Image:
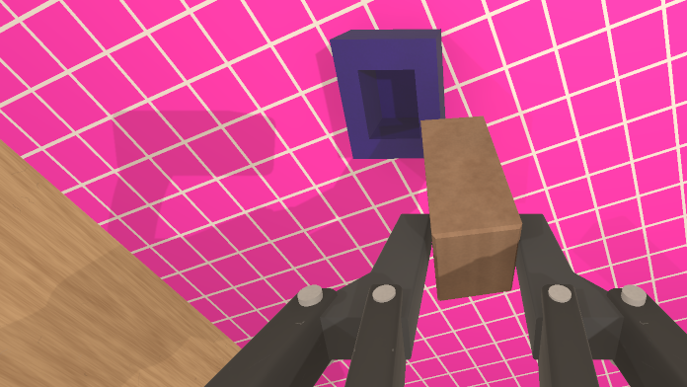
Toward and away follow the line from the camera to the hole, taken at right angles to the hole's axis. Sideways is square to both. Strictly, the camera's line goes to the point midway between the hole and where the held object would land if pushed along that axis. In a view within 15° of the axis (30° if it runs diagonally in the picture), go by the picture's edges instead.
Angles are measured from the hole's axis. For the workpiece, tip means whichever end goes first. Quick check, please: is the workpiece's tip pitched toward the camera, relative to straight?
Yes

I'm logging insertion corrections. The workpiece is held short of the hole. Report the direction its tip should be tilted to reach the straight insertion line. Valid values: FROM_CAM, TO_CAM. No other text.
FROM_CAM

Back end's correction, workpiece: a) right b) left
b

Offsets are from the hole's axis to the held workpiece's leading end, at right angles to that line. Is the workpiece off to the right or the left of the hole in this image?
The right
